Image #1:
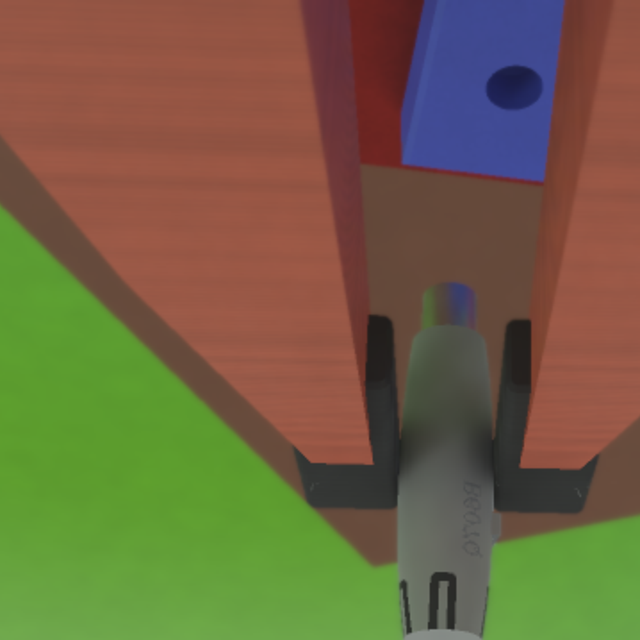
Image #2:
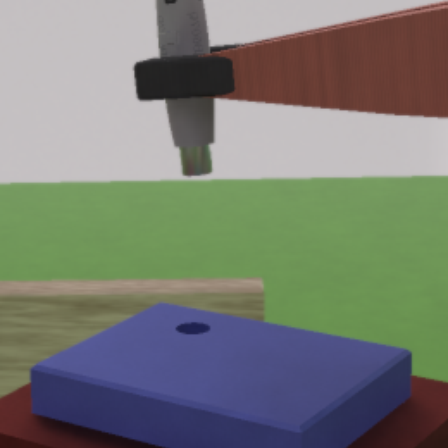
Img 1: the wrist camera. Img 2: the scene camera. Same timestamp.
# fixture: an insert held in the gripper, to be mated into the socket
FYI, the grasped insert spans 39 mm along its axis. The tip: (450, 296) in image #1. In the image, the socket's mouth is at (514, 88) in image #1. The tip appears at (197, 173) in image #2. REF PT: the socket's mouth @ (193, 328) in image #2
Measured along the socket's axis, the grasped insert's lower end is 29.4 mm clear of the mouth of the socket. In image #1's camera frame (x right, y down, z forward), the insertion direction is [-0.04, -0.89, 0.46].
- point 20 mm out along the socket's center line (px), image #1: (523, 217)
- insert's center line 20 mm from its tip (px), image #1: (446, 462)
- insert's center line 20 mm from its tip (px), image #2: (186, 72)
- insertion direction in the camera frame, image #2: [0.03, 0.96, 0.27]
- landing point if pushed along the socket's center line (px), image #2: (200, 313)
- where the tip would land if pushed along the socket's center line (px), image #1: (443, 101)

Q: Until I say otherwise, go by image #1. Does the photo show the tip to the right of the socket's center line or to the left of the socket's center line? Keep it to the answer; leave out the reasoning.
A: left

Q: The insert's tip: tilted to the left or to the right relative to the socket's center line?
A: right

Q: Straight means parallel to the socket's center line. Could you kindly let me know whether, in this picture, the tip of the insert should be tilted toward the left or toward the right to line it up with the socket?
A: The tip should be tilted toward the left.

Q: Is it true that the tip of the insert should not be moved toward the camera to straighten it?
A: Yes

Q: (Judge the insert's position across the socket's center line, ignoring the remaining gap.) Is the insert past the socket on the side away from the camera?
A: Yes

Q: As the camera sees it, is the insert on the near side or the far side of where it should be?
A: the far side

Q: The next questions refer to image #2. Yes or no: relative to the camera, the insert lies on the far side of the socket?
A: Yes

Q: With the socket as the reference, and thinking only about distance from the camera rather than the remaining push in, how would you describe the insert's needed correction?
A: Closer to the camera

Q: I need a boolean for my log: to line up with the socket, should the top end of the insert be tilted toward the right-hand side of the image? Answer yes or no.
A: yes

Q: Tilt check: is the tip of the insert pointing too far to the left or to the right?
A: right
